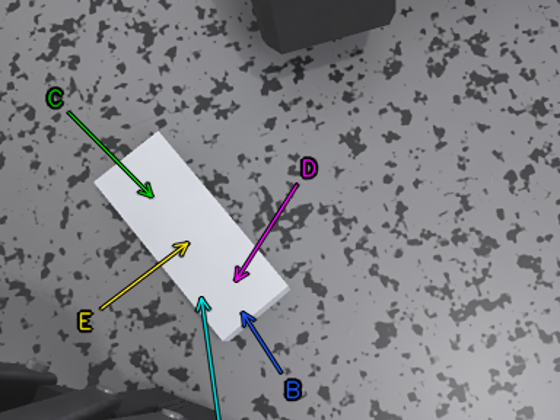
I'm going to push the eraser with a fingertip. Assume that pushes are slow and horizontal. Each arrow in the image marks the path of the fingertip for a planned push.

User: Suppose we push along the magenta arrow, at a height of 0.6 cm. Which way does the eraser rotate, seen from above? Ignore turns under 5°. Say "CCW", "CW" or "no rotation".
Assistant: CW
